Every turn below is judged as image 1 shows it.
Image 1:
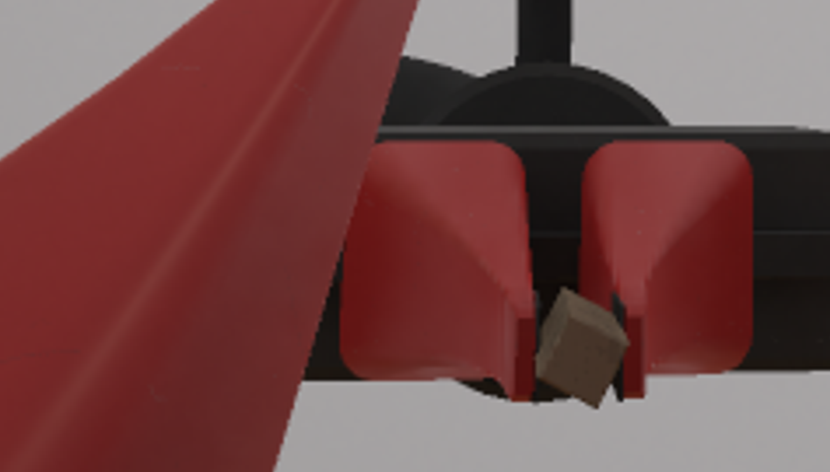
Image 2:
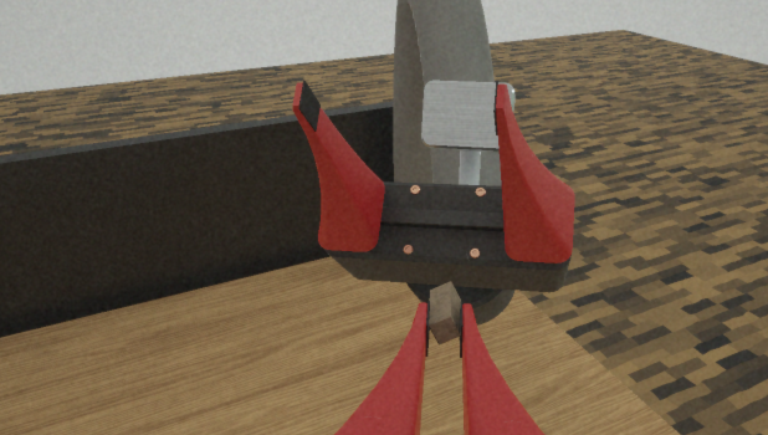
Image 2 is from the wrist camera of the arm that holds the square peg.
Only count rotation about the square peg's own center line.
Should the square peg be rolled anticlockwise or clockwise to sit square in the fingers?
Anticlockwise
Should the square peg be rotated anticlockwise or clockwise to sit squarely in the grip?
Anticlockwise
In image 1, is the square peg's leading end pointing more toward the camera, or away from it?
Toward
